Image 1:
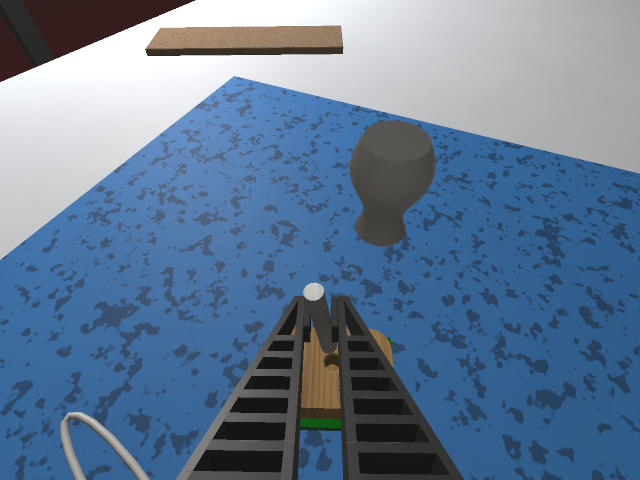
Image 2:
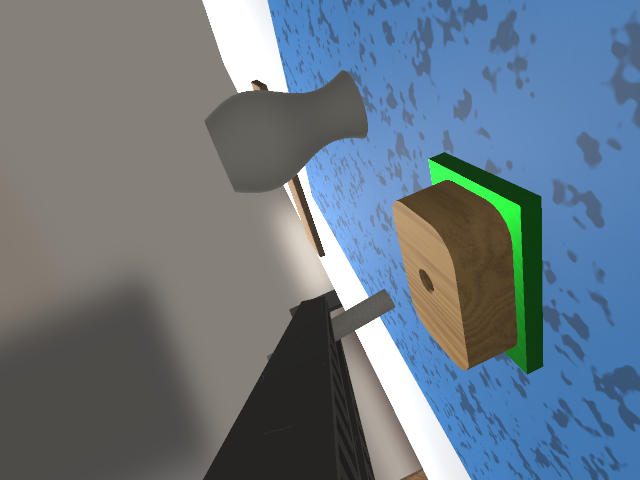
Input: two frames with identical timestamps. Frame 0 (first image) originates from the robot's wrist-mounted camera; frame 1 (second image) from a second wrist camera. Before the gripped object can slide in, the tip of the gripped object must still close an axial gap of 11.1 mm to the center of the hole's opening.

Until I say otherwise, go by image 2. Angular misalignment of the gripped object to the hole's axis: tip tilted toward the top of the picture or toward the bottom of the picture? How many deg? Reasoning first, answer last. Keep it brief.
Tip at (389, 298)
10 mm back along its center line: (359, 315)
If it were straight, that would be at (358, 312)
The difference has a component of 3.3 px toward the bottom of the picture
At about 3.55 px/mm, that's 3.3 / 3.55 = 0.9 mm
Its tail end leans asin(0.9 / 10) = 5° that way, so its tip points toward the top of the picture
So: 5° up
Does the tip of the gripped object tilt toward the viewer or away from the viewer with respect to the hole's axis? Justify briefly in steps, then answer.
Tip at (389, 298)
10 mm back along its center line: (359, 315)
If it were straight, that would be at (358, 312)
The difference has a component of 0.5 px away from the viewer
At about 0.47 px/mm, that's 0.5 / 0.47 = 1.1 mm
Its tail end leans asin(1.1 / 10) = 6° that way, so its tip points toward the viewer
So: Toward
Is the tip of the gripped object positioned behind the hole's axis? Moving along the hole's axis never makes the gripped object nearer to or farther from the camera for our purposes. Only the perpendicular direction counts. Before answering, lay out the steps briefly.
Image 2: tip at (389, 298), hole at (426, 281)
Image 1: tip at (328, 345), hole at (333, 362)
Let g be the gap along the axis, d the offset away from image 2's camera, and s the offset downward in image 2
s ≈ 0.0 mm
In image 2 it looks 11.4 mm out along the axis: 0.95 g + 0.3 d = 11.4
In image 1 it looks -2.1 mm across the axis (right is positive): -0.73 d - 0.69 s = -2.1
Solving: g = 11.1 mm, d = 2.9 mm
So: Yes
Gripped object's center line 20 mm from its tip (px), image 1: (321, 320)
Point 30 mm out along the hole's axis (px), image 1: (335, 329)
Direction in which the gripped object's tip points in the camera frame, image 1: [0.15, 0.65, 0.75]
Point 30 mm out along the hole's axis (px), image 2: (330, 324)
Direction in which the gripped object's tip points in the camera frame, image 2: [0.87, -0.49, 0.03]
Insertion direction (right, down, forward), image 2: [0.91, -0.39, 0.11]
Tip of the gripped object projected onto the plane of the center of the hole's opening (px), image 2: (423, 282)
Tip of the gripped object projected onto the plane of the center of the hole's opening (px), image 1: (328, 356)
